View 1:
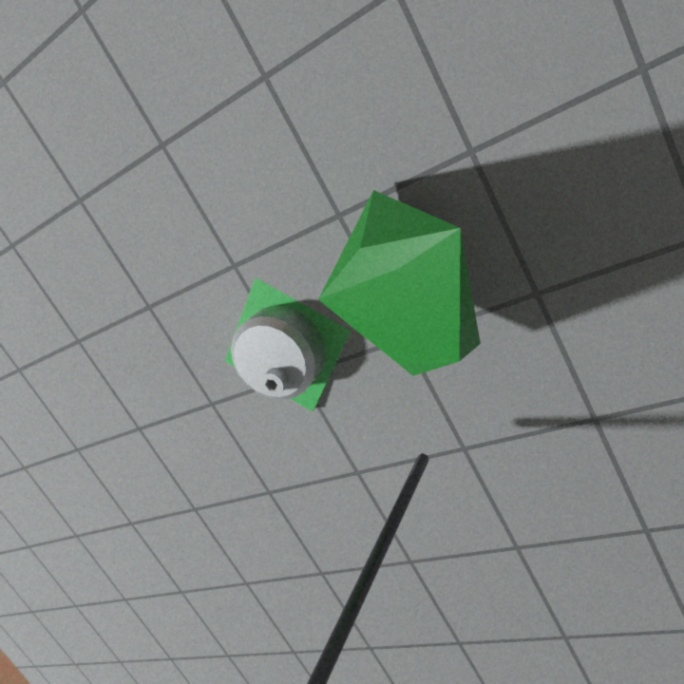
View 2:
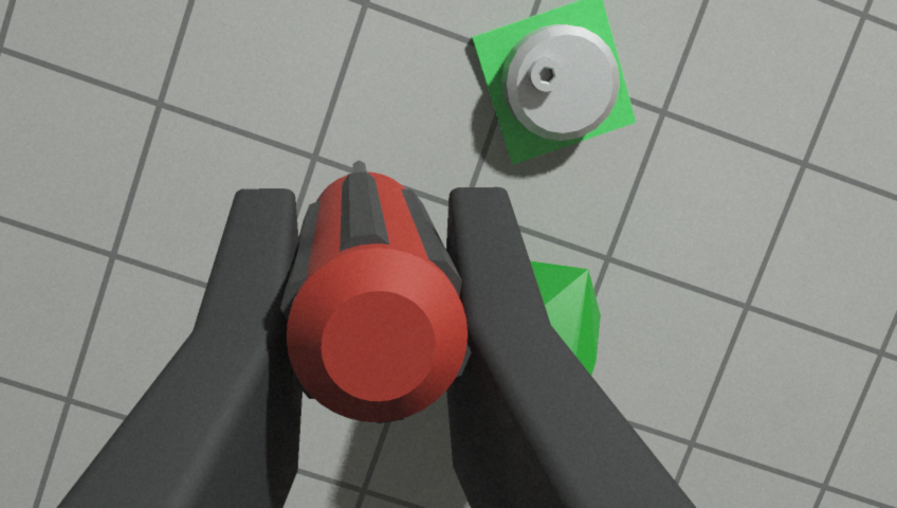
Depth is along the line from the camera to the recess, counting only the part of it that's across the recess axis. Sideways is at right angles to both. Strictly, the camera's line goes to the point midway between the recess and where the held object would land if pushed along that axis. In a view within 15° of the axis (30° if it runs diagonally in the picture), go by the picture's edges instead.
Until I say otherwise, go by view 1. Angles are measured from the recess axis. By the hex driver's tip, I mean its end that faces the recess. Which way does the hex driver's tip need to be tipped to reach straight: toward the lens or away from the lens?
Away from the lens, by 2°.
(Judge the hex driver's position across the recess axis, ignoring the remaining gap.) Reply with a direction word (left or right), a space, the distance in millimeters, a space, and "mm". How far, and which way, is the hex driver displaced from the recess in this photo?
right 43.6 mm
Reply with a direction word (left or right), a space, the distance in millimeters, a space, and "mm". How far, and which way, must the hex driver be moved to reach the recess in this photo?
left 43.6 mm
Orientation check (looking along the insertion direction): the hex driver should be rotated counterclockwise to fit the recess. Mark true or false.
True
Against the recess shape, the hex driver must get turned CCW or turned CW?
CCW
